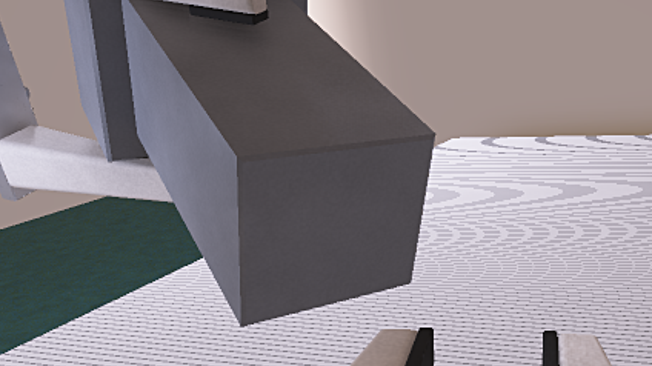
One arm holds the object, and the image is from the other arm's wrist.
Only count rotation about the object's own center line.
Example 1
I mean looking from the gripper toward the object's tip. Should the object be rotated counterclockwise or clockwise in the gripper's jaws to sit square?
Clockwise

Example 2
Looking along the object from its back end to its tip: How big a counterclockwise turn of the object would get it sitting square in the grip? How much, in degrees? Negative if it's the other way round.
-6

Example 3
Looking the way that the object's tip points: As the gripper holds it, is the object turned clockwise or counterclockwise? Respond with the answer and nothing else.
Counterclockwise

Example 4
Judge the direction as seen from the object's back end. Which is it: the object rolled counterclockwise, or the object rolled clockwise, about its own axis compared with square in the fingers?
Counterclockwise
